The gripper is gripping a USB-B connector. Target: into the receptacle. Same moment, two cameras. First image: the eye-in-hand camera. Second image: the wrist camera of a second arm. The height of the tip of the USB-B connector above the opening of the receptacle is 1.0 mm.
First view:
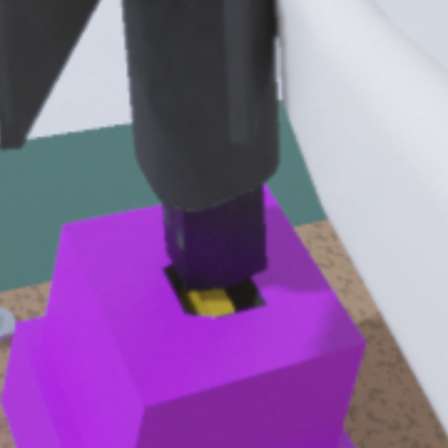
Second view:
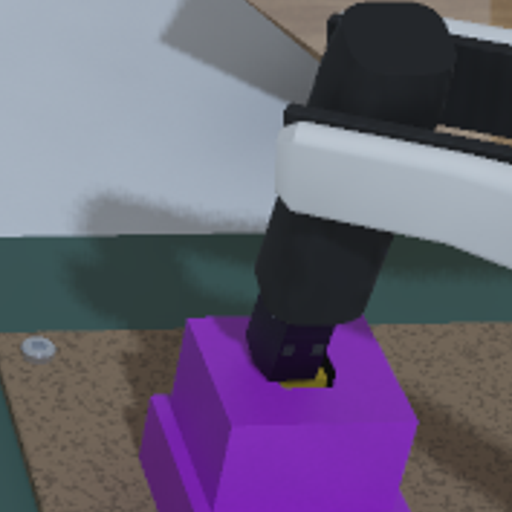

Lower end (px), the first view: (213, 258)
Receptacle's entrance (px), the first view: (212, 282)
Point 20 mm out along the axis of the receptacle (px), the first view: (255, 100)
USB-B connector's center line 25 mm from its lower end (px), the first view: (200, 41)
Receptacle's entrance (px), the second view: (299, 368)
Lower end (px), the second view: (284, 358)
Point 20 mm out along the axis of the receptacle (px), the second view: (335, 222)
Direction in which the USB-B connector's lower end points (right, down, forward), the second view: [-0.07, 0.57, 0.82]
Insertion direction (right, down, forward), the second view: [-0.06, 0.75, 0.66]
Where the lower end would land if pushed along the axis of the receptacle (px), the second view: (282, 364)
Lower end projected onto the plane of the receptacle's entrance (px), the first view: (211, 266)
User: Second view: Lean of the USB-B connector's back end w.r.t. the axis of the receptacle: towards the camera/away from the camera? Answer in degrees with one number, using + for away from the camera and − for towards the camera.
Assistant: -13
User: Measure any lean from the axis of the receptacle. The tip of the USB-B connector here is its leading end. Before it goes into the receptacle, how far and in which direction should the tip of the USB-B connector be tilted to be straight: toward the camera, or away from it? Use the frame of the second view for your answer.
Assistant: 13° toward the camera
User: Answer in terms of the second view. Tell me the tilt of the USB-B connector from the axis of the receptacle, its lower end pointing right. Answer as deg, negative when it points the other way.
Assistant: -4
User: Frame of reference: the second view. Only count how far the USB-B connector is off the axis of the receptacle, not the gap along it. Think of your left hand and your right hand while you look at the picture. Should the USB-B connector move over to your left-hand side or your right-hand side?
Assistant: It should move over to the right-hand side.
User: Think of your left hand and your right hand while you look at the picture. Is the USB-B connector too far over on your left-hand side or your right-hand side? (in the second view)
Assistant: It's too far over on the left-hand side.
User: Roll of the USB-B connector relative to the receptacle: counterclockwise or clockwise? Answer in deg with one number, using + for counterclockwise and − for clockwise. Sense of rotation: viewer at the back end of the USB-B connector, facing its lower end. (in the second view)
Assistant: 0
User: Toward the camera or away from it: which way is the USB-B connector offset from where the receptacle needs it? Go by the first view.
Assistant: Away
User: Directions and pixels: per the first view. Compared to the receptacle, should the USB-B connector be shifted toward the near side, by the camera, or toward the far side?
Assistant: Toward the near side, 2.0 mm.
